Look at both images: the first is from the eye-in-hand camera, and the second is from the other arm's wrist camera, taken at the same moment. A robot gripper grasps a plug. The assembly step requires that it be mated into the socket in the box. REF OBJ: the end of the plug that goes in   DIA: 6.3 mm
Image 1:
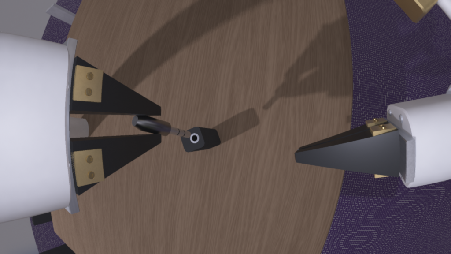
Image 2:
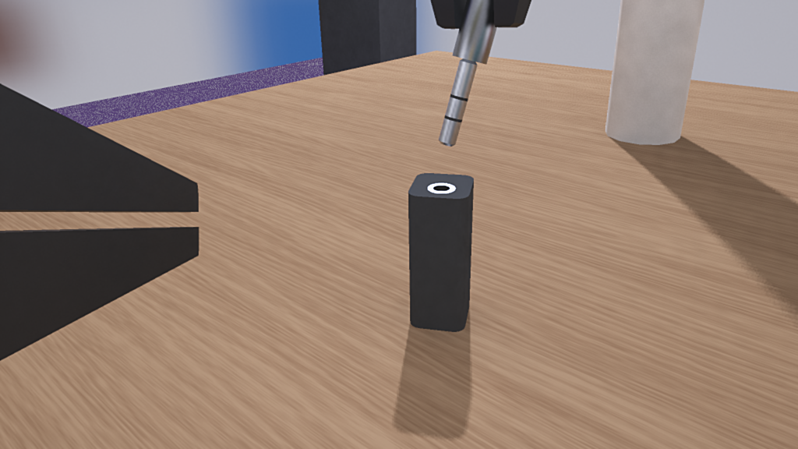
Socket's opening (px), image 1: x=194, y=138
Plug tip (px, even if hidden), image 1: x=188, y=134
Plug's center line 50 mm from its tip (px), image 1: x=147, y=124
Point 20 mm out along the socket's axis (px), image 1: x=185, y=138
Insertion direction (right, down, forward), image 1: [0.28, 0.06, 0.96]
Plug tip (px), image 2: x=446, y=144
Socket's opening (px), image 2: x=441, y=188
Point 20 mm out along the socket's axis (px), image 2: x=442, y=136
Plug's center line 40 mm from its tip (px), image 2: x=477, y=30
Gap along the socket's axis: 18 mm
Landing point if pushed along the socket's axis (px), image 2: x=445, y=192
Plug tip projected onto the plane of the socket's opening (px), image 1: x=196, y=135

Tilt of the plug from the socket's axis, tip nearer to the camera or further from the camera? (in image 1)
Nearer

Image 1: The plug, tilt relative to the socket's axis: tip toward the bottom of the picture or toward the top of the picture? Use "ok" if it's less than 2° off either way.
Down

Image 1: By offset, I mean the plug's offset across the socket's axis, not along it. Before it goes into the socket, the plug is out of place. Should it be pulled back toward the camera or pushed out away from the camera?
Pushed out

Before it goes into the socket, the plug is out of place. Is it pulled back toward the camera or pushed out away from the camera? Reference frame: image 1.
Pulled back

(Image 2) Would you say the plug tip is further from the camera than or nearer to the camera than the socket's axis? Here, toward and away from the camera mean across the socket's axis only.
Nearer

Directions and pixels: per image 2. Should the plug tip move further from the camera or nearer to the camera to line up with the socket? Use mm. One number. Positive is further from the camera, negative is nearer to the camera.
4
